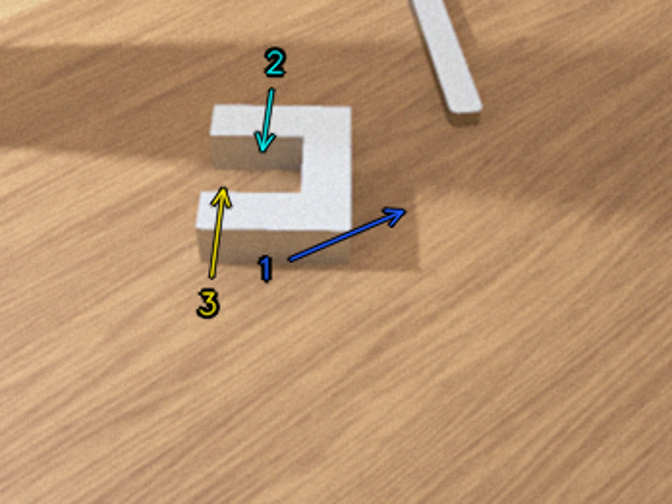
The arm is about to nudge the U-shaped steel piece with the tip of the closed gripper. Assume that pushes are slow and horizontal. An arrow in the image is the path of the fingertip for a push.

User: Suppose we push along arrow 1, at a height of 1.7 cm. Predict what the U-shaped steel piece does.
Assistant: It slides, and turns counterclockwise by about 25° (seen from above).
